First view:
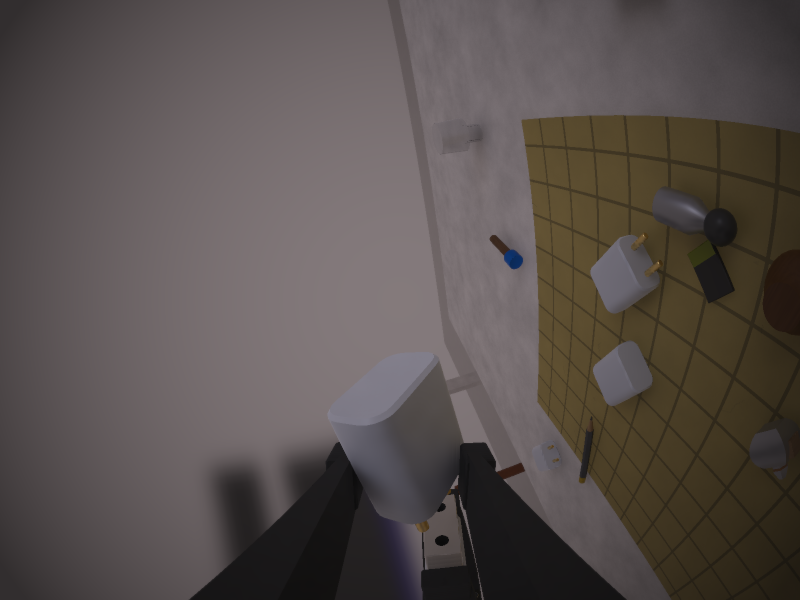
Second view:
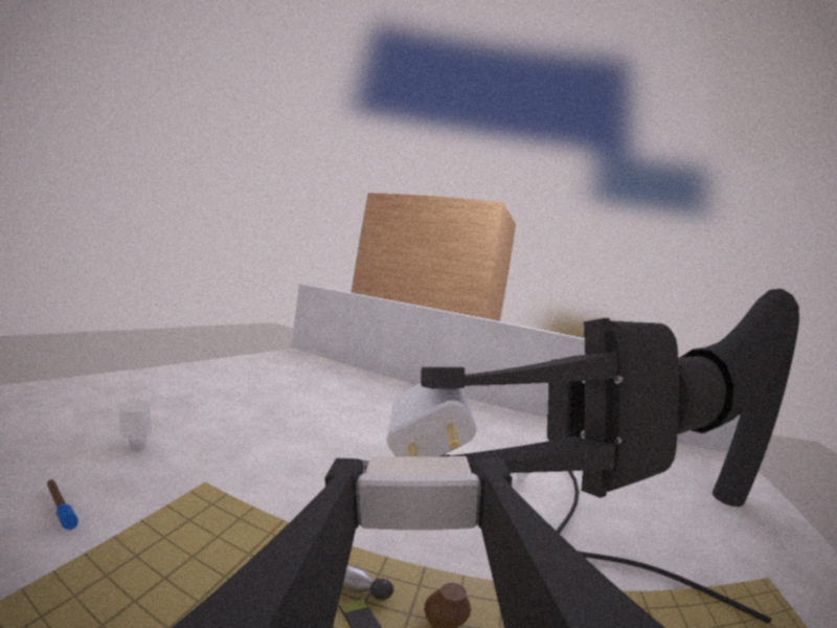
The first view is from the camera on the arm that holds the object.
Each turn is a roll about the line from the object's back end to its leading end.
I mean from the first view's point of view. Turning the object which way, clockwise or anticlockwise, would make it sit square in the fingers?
Anticlockwise
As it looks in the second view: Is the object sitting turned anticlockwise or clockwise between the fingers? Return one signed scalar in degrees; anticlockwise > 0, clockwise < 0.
30
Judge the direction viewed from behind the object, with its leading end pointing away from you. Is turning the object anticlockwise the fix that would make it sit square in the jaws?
Yes
